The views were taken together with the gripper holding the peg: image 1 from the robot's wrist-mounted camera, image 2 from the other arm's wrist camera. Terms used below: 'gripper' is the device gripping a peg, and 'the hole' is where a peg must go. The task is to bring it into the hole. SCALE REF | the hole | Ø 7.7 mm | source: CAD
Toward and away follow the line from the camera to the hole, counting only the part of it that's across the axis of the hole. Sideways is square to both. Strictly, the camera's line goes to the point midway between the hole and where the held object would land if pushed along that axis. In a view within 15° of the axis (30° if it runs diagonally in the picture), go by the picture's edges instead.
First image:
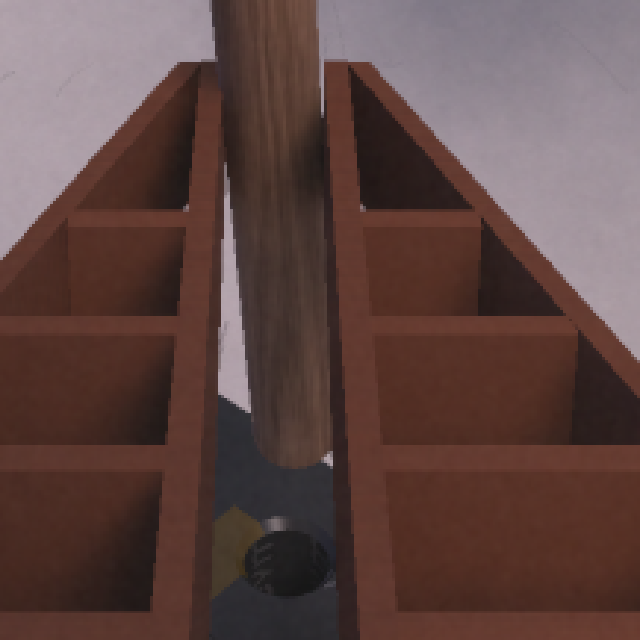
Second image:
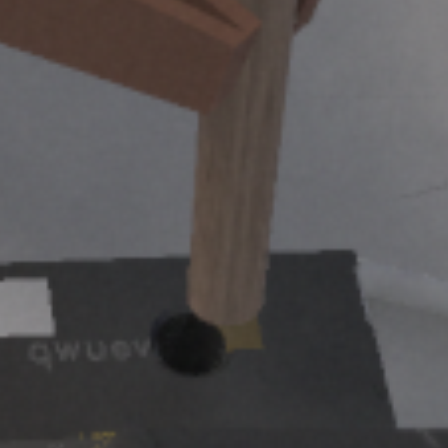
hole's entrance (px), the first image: (286, 556)
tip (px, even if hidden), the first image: (295, 437)
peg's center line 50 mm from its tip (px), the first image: (265, 28)
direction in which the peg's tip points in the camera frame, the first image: [0.05, 0.78, 0.62]
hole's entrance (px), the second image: (192, 341)
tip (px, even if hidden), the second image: (224, 304)
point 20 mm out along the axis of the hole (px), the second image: (231, 249)
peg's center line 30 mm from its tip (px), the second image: (243, 88)
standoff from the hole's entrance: 1.20 cm
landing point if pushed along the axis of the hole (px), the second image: (201, 356)
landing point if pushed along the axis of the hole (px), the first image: (295, 540)

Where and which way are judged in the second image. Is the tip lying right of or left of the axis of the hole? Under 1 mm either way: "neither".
right

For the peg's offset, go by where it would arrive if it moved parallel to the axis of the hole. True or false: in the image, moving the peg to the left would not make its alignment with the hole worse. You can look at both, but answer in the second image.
True

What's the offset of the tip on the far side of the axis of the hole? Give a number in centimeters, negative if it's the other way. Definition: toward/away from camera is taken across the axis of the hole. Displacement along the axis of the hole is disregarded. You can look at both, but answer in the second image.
-0.13

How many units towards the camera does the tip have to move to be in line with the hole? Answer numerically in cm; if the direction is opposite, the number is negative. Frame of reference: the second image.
-0.13

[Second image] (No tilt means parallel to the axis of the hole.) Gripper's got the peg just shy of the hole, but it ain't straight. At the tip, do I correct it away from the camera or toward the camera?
Away

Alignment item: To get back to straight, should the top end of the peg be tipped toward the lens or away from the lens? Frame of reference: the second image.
The top end should be tipped 7.2° toward the lens.

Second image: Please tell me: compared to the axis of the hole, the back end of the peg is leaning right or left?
left

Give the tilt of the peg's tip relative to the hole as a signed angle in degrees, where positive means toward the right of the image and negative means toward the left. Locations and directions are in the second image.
+11.8°
